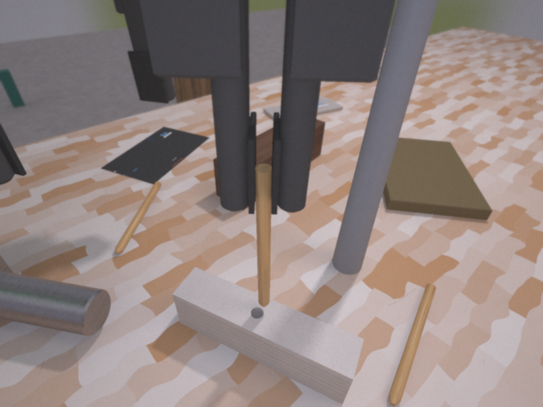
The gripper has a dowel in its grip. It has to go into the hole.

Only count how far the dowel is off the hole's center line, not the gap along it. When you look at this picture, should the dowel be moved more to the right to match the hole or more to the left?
left
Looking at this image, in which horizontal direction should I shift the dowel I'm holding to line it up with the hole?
To the left.
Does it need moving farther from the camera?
No.
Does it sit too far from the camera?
Yes.
